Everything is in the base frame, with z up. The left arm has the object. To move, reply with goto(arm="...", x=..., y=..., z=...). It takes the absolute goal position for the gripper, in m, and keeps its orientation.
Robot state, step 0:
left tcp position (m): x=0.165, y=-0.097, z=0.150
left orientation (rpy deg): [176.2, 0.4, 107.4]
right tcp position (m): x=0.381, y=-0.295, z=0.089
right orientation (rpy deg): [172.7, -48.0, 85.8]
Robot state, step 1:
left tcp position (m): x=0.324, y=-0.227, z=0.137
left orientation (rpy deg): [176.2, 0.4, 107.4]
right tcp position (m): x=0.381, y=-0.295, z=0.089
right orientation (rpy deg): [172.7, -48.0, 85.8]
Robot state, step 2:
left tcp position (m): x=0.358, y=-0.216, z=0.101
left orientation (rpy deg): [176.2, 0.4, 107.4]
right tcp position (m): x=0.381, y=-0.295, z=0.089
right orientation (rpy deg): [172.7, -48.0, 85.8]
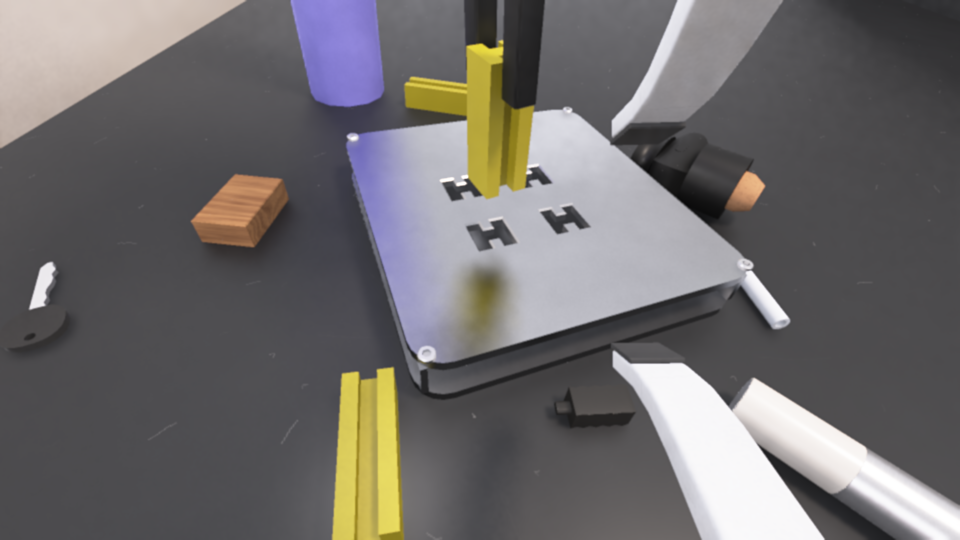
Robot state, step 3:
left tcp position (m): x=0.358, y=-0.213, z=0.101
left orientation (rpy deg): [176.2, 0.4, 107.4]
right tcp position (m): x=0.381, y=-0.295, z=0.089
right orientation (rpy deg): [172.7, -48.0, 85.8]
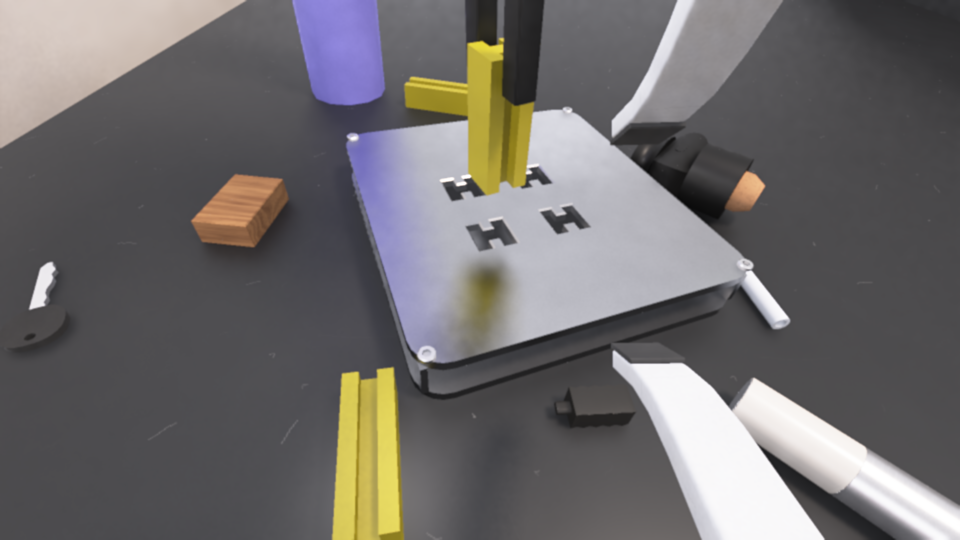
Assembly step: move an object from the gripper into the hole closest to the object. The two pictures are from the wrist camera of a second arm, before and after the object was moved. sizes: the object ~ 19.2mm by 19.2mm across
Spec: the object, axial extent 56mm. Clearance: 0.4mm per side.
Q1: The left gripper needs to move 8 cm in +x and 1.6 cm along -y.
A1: goto(arm="left", x=0.438, y=-0.229, z=0.101)

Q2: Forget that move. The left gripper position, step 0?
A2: x=0.165, y=-0.097, z=0.150

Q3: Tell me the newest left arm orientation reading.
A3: [176.2, 0.4, 107.4]
